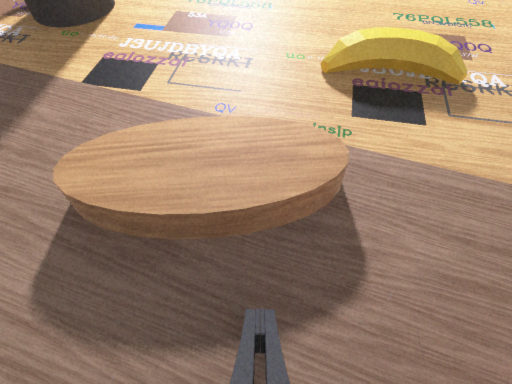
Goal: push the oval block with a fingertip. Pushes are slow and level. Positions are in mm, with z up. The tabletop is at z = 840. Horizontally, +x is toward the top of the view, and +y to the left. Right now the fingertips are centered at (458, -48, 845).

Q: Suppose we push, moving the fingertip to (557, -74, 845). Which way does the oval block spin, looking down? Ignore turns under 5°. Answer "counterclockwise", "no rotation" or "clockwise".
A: counterclockwise

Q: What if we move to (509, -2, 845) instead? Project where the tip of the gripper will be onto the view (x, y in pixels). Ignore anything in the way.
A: (181, 227)

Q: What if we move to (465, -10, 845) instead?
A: (184, 303)
